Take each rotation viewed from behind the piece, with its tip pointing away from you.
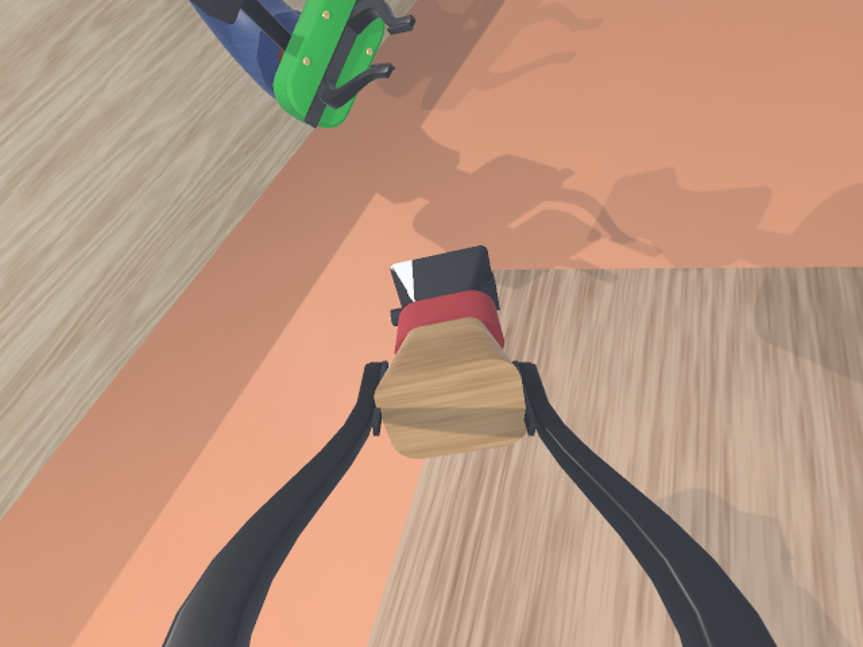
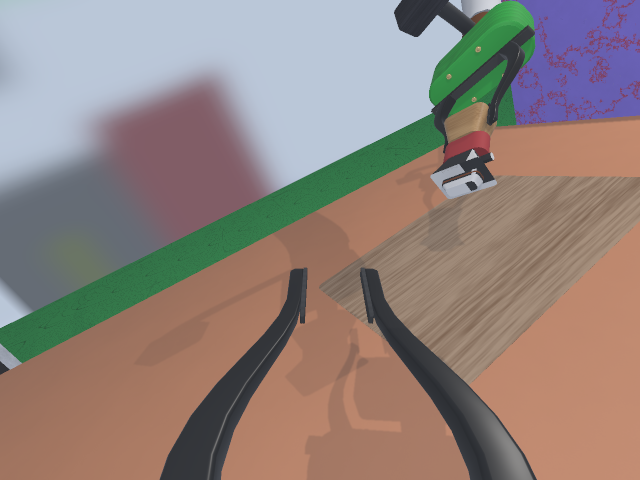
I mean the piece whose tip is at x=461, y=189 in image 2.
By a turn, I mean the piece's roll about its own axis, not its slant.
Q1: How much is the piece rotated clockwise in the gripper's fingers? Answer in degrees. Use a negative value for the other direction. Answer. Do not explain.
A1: -13
